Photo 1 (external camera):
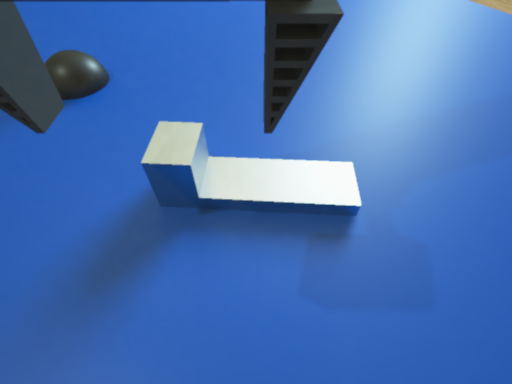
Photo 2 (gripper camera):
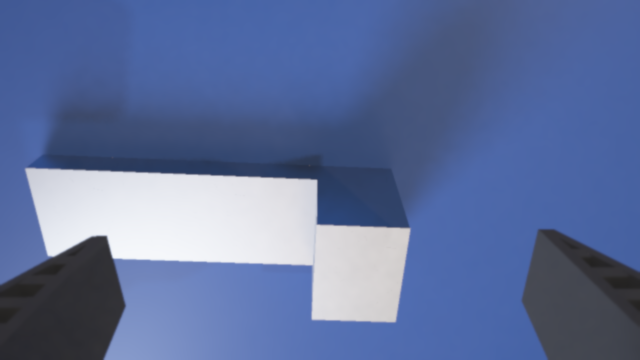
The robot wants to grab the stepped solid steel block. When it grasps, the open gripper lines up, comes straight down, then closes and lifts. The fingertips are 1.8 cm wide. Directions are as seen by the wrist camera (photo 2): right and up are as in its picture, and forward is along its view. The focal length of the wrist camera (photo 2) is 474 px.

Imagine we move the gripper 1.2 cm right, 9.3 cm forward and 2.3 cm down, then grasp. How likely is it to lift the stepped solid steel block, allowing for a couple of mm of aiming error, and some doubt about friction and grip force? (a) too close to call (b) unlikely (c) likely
c
